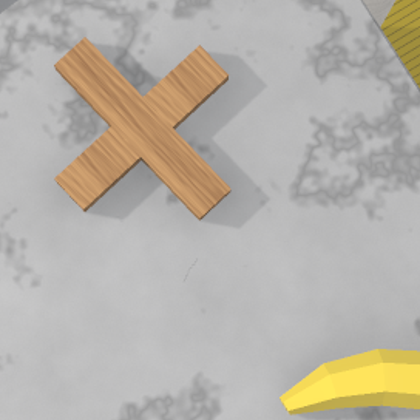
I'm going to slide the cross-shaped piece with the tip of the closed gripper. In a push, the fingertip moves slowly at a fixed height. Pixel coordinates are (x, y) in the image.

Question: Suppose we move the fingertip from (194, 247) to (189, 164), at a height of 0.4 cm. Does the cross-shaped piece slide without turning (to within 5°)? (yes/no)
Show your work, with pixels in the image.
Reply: In the image, it goes mostly up.
The center of mass is at (142, 128).
The push's line passes right of the center of mass.
Pushing up, right of the center of mass, turns it counterclockwise.
Answer: no
